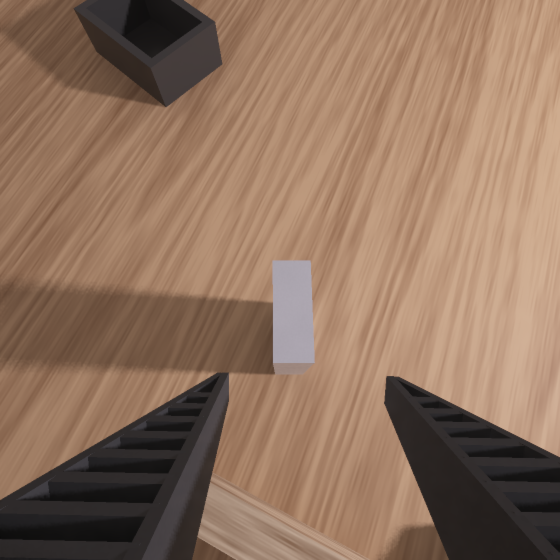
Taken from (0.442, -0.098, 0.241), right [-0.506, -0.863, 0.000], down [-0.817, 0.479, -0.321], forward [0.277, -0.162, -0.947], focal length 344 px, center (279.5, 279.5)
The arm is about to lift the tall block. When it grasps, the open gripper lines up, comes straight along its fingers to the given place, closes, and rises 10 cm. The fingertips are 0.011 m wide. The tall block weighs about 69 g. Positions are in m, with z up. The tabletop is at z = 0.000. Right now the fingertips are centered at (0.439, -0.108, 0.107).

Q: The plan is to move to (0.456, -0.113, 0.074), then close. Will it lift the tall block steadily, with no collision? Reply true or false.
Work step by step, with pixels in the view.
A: Open fingertips: (232, 352) and (353, 355)
Their height above the table: 0.074 m
Way in: clear.
The fingers overlap it by 0.013 m from their tips.
Width at the pads: 0.018 m
Once gripped, the pads press on it head-on.
Weight: about 69 g
Center of mass: (290, 326)
The pads can hold that.
Answer: true
